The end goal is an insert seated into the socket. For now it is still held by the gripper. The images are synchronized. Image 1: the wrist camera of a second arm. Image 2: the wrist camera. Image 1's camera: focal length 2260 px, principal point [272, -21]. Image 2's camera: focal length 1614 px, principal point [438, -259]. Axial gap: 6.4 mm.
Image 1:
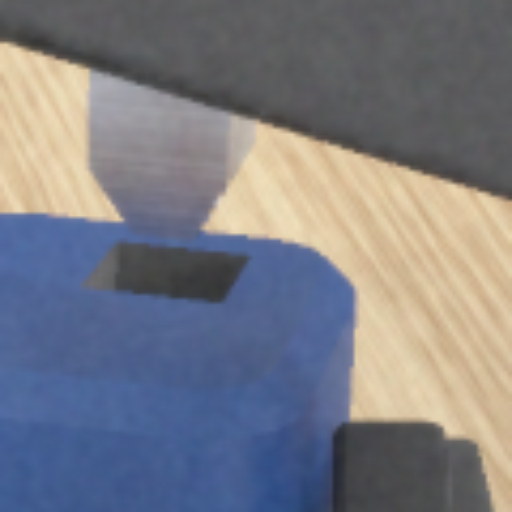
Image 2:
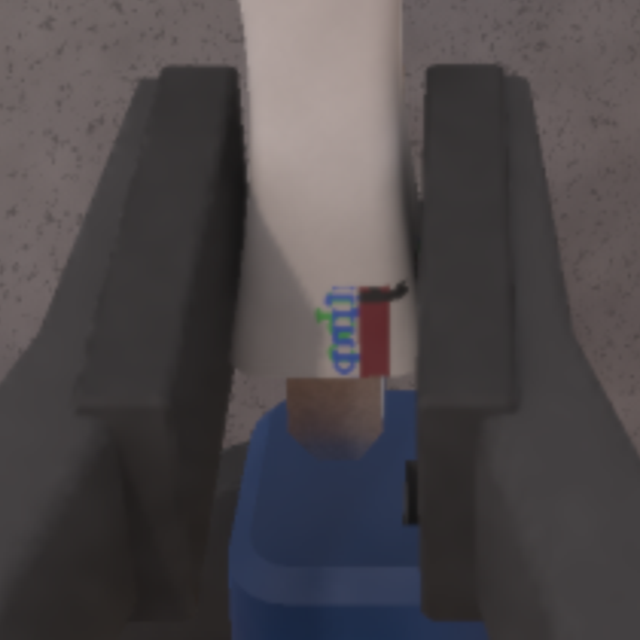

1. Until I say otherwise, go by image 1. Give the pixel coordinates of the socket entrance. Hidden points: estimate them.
[167, 271]
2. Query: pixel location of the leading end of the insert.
[170, 228]
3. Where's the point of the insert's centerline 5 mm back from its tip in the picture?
[173, 145]
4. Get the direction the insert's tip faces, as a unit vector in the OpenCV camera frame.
[-0.04, 0.97, 0.22]
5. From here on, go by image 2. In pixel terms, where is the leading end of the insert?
[339, 447]
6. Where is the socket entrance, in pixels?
[453, 492]
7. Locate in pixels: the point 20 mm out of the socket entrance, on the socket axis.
[451, 294]
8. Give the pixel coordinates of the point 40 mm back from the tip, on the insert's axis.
[327, 26]
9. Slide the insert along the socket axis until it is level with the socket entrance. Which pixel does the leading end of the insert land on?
[341, 510]
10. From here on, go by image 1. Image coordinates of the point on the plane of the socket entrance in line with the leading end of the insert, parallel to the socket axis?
[166, 332]
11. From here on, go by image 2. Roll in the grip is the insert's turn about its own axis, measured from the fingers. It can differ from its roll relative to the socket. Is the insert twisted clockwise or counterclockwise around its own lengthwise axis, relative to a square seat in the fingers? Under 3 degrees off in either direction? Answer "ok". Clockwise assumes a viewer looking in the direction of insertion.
ok
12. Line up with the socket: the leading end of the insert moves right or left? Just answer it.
Right
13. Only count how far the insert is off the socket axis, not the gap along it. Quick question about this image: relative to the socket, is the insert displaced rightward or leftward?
It's displaced leftward.
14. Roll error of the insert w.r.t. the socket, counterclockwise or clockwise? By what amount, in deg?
0 degrees
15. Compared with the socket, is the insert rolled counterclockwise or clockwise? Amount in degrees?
0 degrees
